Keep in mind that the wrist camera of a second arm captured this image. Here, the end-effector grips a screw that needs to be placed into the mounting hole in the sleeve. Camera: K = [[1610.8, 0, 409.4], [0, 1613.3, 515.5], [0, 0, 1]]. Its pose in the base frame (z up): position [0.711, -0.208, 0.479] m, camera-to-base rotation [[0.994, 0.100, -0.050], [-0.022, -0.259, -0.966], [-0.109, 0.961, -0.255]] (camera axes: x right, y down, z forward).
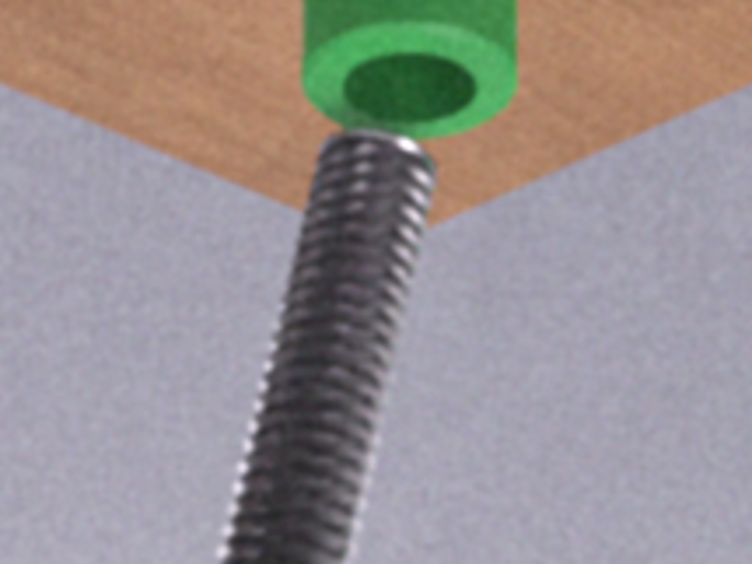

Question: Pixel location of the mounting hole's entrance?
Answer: [409, 89]
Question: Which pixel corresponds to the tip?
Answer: [379, 158]
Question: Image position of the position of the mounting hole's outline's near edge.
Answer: [410, 51]
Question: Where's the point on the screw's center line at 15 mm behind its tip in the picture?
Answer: [330, 367]
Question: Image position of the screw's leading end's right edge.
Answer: [437, 169]
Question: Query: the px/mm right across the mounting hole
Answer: 16.0
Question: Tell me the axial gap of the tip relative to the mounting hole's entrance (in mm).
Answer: 2.6
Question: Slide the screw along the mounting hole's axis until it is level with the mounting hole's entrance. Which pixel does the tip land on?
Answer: [379, 122]
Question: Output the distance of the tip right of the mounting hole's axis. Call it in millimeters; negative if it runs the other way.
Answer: -1.9
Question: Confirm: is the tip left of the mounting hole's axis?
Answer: yes
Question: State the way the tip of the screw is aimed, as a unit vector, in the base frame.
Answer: [0.09, -0.08, -0.99]
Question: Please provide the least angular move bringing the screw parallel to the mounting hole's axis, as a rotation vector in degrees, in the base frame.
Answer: [4, 11, -1]
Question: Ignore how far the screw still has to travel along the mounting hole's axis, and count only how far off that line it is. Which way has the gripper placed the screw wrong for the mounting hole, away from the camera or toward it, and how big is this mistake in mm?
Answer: Away from the camera, 4.1 mm.
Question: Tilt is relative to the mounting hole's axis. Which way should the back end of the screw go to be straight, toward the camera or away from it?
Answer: Away from the camera, by 3°.
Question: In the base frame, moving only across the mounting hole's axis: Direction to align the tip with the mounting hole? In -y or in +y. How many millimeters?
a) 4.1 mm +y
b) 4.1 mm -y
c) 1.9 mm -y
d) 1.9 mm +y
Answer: a
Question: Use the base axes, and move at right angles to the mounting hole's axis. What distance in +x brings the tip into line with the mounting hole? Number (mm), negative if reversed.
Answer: 2.0
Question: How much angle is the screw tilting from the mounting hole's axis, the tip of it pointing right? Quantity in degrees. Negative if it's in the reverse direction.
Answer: 11
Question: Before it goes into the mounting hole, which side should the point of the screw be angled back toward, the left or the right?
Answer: It should be angled back toward the left.
